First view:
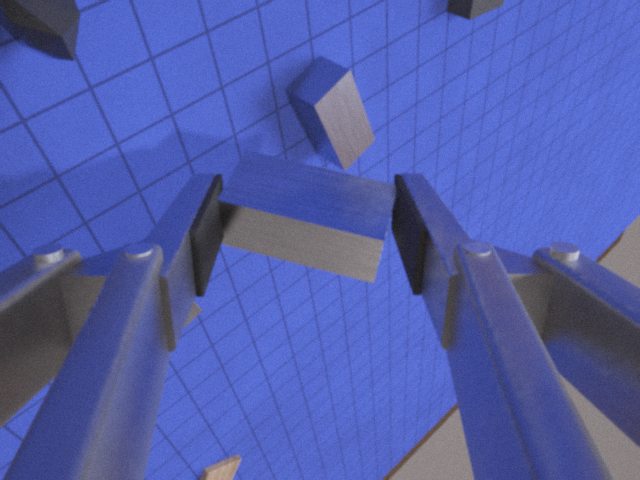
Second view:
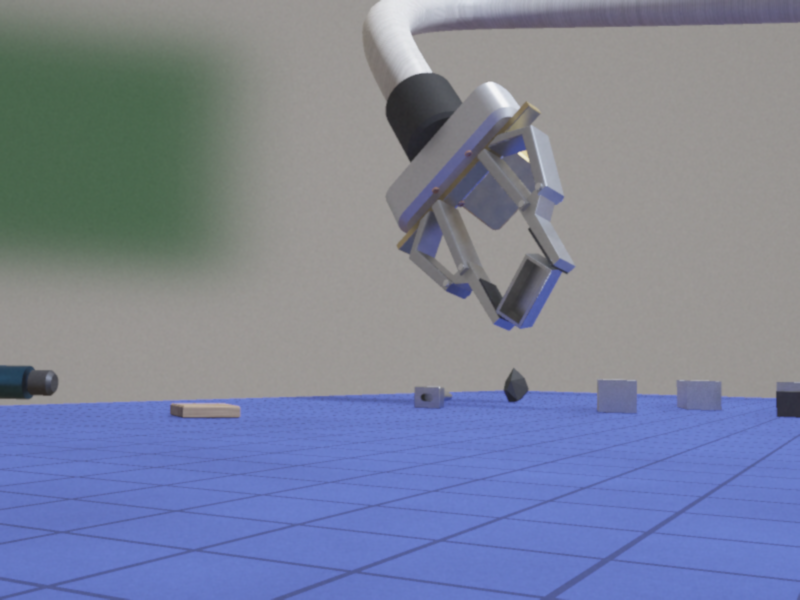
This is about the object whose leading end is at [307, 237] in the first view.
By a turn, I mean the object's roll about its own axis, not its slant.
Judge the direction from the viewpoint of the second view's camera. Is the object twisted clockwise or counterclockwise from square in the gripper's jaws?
counterclockwise
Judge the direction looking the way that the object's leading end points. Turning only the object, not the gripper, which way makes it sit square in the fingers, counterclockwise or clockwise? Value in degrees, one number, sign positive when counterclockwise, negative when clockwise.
+16
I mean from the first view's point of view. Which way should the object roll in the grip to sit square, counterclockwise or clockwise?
counterclockwise
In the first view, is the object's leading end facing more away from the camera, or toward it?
away
